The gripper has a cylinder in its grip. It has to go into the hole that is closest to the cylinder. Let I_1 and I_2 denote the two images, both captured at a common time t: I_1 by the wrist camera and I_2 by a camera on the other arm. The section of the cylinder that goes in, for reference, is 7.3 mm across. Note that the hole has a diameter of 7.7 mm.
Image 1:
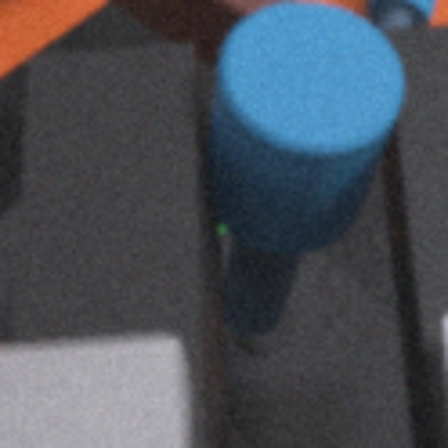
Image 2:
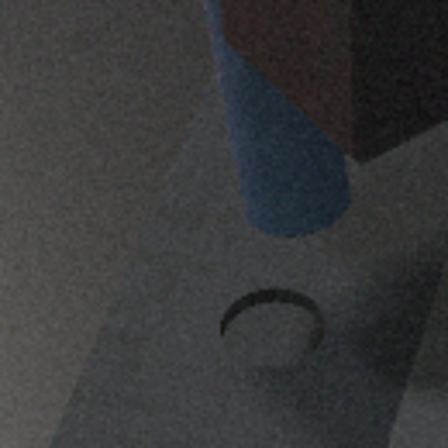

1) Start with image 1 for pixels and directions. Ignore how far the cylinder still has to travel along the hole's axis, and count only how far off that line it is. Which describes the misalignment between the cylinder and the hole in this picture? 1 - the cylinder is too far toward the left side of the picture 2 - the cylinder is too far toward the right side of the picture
1

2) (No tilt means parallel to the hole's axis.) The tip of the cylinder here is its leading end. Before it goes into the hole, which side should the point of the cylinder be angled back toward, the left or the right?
It should be angled back toward the right.

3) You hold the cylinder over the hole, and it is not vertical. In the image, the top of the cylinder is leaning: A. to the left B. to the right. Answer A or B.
B

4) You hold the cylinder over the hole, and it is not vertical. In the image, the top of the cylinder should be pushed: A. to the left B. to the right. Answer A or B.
A

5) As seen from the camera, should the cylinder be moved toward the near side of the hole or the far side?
far

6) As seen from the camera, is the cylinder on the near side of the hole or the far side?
near

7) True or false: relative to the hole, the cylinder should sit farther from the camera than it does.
True
